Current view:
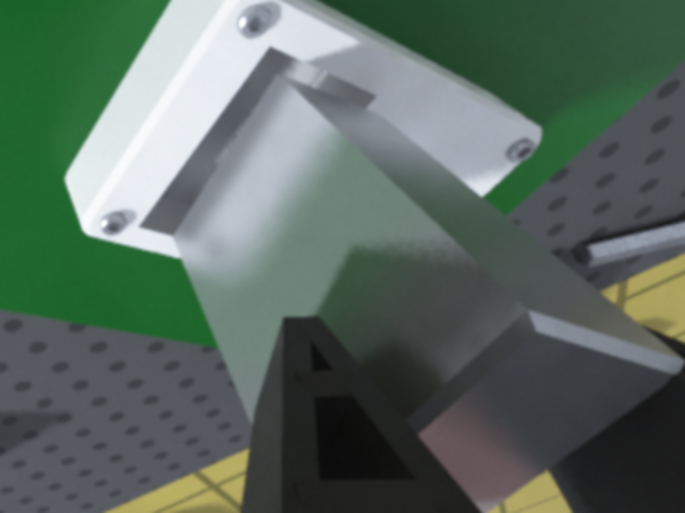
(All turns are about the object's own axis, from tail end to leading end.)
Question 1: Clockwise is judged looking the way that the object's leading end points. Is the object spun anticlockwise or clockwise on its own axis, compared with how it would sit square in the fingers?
Clockwise
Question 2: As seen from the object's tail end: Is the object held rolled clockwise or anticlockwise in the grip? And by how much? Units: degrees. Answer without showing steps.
Clockwise, 22°
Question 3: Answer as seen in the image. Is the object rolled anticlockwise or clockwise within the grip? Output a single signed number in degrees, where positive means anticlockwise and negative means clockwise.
-22
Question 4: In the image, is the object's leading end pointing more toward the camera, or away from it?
Away
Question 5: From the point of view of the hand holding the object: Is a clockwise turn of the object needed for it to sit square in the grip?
No
